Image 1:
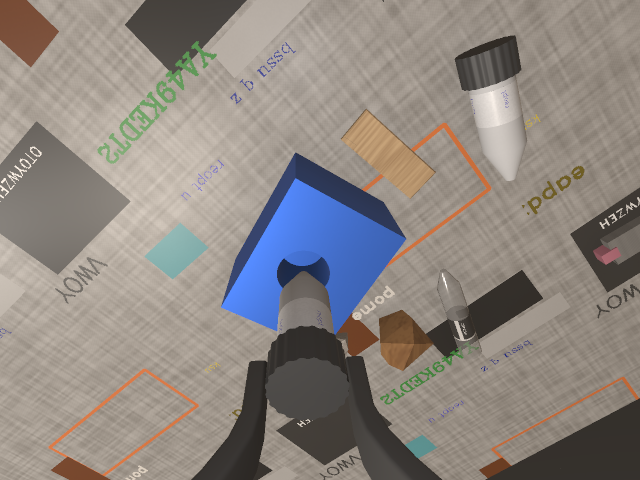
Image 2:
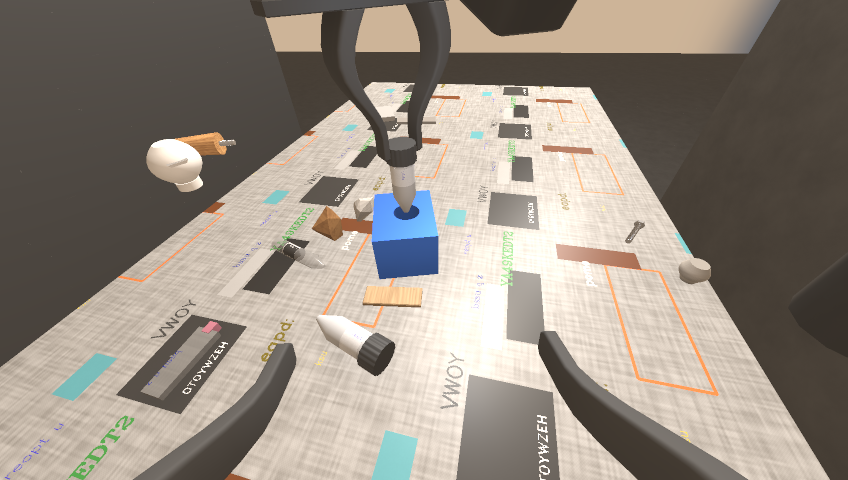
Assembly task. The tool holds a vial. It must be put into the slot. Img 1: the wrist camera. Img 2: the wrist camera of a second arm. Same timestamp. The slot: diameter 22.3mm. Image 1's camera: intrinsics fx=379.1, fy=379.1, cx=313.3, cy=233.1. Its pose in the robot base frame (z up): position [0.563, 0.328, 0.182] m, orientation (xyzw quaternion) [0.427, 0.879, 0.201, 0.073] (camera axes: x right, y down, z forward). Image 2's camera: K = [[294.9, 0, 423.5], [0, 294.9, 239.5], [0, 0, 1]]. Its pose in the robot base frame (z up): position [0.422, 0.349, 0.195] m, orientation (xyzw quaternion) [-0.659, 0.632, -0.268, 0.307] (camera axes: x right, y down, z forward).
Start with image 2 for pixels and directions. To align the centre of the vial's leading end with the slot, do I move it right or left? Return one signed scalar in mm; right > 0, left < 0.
0
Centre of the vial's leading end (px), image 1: [303, 275]
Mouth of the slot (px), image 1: [303, 274]
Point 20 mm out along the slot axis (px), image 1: [304, 301]
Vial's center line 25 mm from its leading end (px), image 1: [304, 312]
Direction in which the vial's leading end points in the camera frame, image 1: [-0.04, -0.42, 0.91]
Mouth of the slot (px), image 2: [406, 211]
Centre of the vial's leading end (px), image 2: [406, 211]
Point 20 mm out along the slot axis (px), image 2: [404, 192]
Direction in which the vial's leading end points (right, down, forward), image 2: [0.04, 0.74, 0.67]
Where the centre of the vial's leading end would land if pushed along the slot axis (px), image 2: [406, 211]
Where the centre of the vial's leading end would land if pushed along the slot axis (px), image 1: [303, 275]
